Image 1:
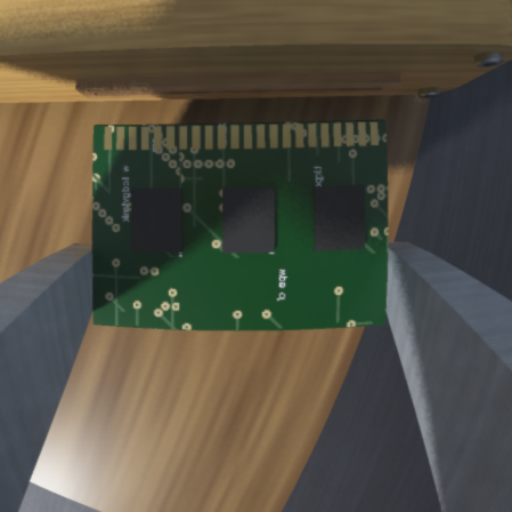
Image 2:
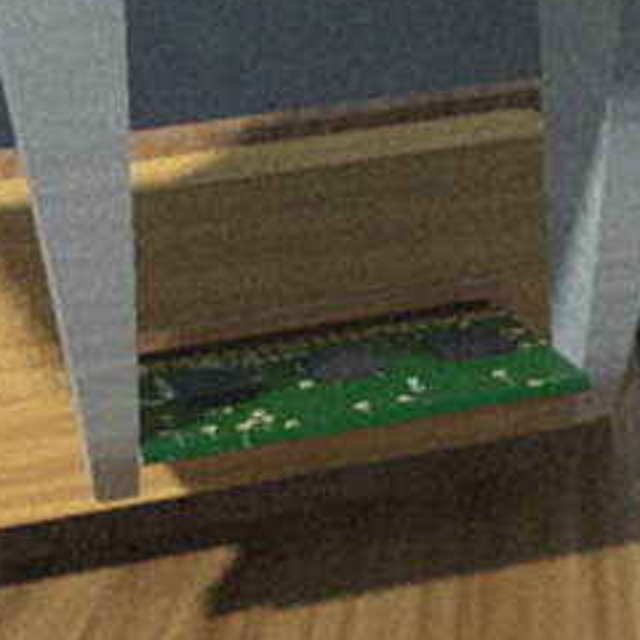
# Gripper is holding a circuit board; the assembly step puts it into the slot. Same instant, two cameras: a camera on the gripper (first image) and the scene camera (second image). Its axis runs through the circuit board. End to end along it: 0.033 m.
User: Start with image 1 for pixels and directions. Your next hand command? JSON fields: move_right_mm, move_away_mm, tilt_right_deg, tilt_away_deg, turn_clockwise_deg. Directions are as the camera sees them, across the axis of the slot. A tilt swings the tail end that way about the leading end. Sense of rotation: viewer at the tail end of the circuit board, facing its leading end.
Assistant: {"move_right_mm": 0.0, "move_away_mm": 0.2, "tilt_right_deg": 0, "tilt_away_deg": 0, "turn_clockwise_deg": 0}
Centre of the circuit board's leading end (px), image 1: (239, 123)
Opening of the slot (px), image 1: (238, 91)
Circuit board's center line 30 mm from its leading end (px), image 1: (239, 314)
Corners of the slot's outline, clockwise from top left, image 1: (92, 93), (385, 87), (381, 90), (96, 95)
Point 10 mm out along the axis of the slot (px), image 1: (239, 155)
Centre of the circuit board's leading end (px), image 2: (303, 345)
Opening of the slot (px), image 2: (294, 336)
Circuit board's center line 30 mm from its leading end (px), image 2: (366, 413)
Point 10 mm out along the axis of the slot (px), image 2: (313, 357)
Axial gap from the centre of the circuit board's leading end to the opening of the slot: 5.1 mm
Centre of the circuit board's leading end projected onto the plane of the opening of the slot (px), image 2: (294, 335)
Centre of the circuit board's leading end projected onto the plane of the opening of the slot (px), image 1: (238, 91)
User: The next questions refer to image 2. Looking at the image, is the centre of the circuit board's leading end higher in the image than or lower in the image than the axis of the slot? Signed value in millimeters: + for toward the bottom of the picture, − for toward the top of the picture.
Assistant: -0.2
